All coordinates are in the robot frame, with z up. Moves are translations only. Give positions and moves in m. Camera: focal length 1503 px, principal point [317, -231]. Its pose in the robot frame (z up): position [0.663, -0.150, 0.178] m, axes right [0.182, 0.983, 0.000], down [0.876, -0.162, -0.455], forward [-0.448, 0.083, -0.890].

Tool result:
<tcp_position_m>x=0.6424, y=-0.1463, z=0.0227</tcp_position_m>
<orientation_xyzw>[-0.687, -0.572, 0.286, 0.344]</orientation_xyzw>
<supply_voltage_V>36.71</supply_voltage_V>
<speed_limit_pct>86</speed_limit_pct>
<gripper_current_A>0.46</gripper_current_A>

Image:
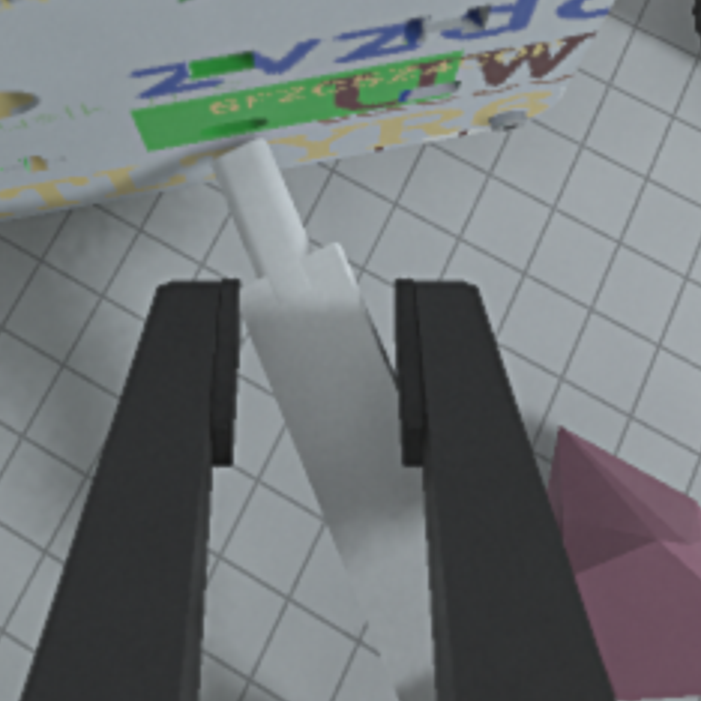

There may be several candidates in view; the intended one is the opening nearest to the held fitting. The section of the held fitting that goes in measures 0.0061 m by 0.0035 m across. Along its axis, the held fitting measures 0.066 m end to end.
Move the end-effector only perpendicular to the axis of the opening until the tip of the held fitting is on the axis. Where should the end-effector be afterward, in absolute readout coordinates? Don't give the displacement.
x=0.6424, y=-0.1463, z=0.0283
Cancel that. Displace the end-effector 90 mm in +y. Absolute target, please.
x=0.6424, y=-0.0563, z=0.0227
